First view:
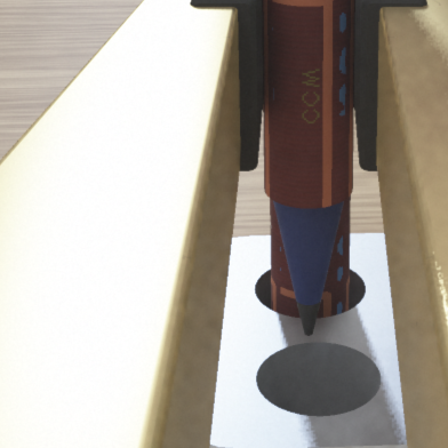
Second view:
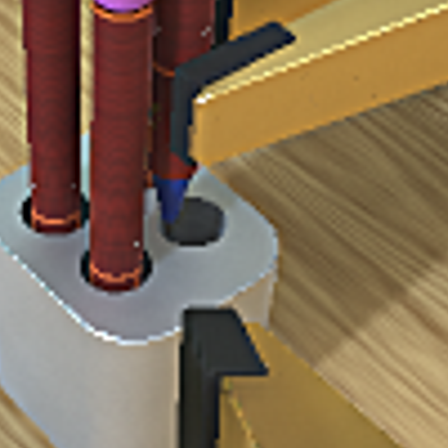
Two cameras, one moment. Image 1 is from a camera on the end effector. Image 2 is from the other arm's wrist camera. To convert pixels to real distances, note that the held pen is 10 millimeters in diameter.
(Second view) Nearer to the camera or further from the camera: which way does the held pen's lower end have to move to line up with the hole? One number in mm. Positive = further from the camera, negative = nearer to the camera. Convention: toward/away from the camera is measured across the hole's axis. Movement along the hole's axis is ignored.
5.3
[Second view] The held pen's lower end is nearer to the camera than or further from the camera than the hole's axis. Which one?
Nearer
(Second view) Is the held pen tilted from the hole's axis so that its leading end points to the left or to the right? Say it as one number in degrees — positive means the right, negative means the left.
0.0
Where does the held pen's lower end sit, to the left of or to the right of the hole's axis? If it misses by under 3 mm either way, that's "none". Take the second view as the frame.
Left
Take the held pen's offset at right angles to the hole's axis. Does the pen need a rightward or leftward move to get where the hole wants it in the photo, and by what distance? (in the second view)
Rightward, 4.4 mm
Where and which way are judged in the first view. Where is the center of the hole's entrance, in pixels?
x=318, y=377
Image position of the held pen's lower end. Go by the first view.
x=308, y=333
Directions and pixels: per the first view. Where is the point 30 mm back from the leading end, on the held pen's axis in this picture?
x=308, y=96
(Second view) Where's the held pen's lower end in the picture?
x=167, y=234
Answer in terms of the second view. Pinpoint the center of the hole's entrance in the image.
x=191, y=221
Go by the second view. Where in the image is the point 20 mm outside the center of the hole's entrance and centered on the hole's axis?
x=198, y=144
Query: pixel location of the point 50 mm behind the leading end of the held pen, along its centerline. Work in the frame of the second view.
x=183, y=19
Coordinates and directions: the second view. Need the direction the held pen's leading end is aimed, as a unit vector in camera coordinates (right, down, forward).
[0.03, 0.60, 0.80]
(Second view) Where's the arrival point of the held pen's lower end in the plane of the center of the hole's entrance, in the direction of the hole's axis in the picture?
x=167, y=239
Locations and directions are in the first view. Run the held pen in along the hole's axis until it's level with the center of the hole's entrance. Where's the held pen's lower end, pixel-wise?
x=308, y=343
